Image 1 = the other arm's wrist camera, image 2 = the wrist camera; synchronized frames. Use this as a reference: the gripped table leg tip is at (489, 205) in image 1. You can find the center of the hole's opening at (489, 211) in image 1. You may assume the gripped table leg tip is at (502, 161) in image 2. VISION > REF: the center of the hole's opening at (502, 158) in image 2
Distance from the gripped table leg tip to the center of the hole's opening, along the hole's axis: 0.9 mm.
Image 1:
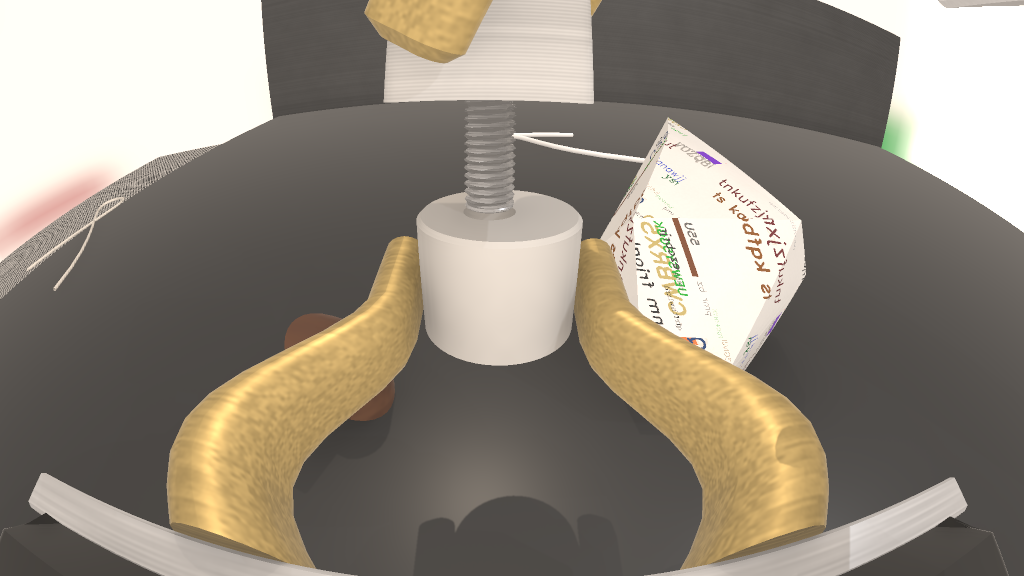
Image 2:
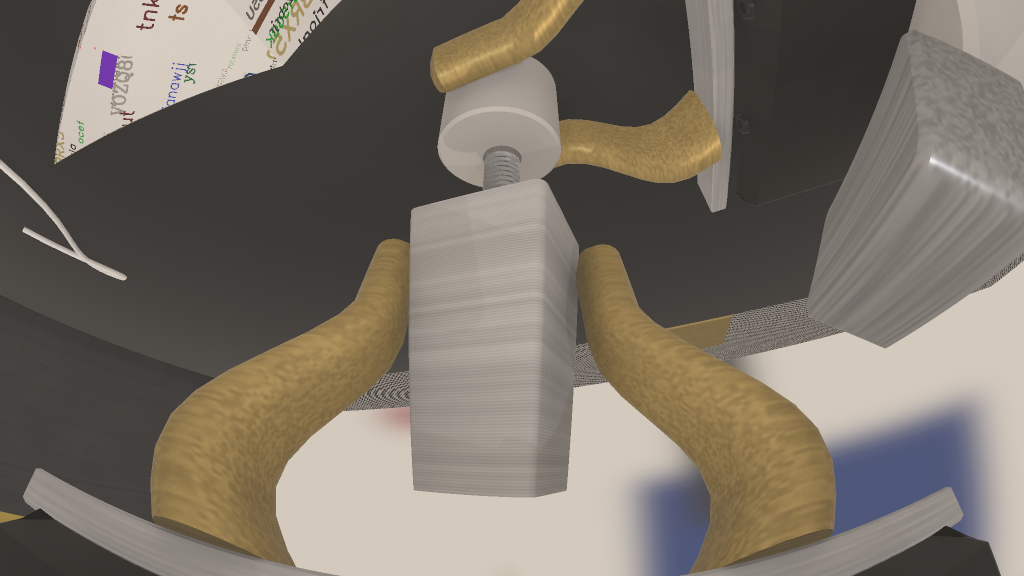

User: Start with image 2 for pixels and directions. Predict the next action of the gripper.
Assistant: It's lined up and straight, so push it straight in.

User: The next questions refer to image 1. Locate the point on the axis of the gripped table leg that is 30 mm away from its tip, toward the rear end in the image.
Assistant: (491, 15)

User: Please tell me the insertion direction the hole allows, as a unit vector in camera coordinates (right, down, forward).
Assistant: [-0.02, 0.87, 0.49]

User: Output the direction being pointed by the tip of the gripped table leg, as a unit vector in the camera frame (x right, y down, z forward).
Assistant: [-0.02, 0.87, 0.49]

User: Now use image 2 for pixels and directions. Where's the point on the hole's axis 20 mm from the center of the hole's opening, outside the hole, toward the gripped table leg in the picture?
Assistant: (500, 236)

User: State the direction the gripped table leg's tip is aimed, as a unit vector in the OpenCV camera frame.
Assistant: [0.01, -0.91, 0.41]

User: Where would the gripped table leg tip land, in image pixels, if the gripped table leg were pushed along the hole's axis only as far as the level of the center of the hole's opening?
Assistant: (502, 158)

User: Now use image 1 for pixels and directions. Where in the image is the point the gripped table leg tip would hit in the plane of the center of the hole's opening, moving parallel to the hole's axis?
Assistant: (489, 211)
